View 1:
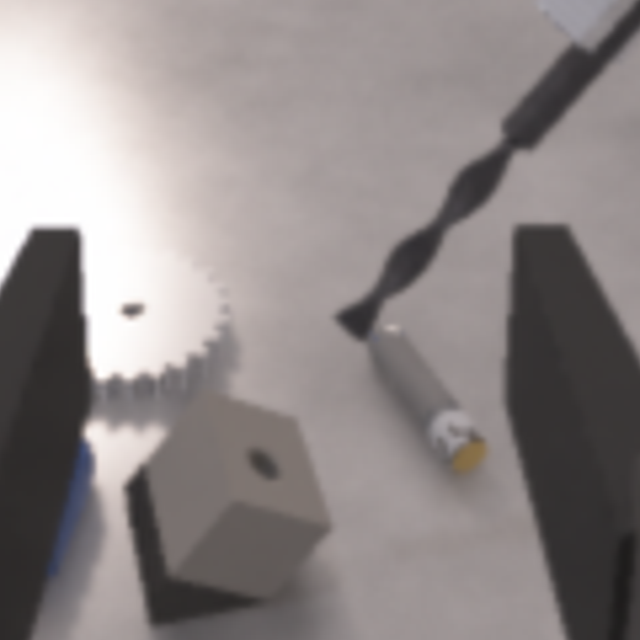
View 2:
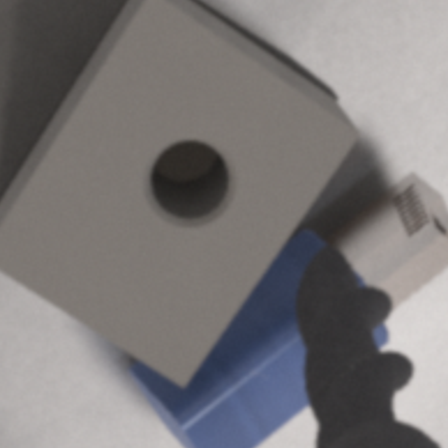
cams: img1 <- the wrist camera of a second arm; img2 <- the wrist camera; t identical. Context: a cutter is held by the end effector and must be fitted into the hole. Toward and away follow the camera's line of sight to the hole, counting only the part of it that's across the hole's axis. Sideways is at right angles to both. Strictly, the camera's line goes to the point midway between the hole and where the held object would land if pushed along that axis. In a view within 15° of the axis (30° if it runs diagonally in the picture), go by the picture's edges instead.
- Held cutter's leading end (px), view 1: (348, 329)
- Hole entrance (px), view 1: (266, 463)
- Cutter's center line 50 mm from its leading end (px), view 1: (516, 137)
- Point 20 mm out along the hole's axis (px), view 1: (320, 399)
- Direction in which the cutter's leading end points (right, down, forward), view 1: [-0.60, 0.73, 0.34]
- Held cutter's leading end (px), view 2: (339, 288)
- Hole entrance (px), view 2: (189, 181)
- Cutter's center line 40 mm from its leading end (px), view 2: (371, 430)
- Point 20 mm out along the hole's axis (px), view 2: (197, 220)
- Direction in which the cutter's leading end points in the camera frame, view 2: [0.05, -0.37, 0.93]
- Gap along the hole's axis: 41.0 mm
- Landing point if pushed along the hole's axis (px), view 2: (296, 195)
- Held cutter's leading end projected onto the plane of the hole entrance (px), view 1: (232, 469)
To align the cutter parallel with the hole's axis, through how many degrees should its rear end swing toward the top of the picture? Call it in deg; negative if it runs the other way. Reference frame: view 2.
0
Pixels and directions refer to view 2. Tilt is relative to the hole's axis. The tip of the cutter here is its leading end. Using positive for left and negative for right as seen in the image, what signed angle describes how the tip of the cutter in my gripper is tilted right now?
-3°
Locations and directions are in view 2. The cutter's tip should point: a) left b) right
a
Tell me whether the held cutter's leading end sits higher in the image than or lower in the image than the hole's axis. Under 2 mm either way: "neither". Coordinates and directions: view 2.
neither
